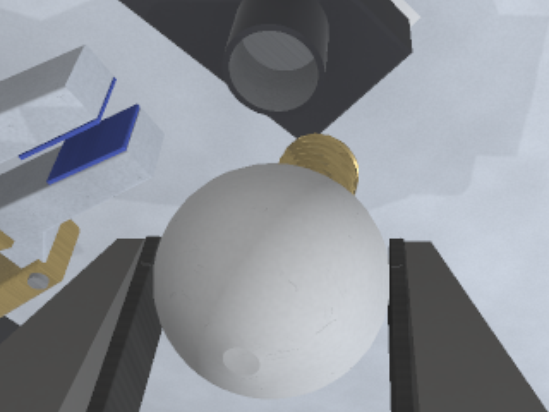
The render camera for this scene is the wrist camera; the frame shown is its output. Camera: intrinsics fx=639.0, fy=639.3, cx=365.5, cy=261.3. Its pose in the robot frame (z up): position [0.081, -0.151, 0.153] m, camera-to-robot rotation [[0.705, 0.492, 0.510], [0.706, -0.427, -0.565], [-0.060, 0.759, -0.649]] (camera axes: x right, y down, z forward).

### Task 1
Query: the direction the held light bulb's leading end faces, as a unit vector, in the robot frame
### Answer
[0.22, -0.11, -0.97]
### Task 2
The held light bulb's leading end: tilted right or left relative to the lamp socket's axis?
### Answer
right
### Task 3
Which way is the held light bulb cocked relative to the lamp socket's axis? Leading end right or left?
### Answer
right
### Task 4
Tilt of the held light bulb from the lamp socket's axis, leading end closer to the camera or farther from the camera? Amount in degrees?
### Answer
farther, 8°
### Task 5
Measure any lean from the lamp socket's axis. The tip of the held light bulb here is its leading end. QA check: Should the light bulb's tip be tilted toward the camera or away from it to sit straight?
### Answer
The tip should be tilted 8° toward the camera.
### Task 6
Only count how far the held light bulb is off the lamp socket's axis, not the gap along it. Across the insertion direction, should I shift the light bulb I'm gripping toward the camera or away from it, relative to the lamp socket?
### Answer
I should shift it toward the camera.
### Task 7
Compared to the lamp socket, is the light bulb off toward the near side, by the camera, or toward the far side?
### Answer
Toward the far side, 14 mm.
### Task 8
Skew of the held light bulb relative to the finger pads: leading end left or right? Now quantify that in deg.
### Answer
right, 8°
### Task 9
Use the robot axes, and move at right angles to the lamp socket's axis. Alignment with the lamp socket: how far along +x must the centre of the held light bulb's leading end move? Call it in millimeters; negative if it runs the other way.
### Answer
-18
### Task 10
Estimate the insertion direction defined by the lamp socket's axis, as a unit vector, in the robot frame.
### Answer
[0.00, -0.08, -1.00]
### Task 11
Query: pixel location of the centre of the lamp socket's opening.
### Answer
(273, 73)
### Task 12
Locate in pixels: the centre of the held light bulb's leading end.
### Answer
(321, 168)
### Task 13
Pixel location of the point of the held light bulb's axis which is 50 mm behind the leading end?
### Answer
(255, 326)
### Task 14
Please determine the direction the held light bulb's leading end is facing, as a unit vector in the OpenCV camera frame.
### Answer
[0.14, -0.58, 0.80]
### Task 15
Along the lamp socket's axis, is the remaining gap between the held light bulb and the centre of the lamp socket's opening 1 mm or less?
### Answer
no
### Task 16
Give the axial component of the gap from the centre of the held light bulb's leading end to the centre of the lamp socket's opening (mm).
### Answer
12 mm
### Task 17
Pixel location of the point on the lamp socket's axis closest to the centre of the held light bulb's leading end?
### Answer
(267, 103)
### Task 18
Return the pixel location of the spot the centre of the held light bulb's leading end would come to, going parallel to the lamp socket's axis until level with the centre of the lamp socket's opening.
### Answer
(323, 136)
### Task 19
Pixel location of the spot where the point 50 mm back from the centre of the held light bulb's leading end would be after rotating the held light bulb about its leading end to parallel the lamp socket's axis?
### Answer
(305, 367)
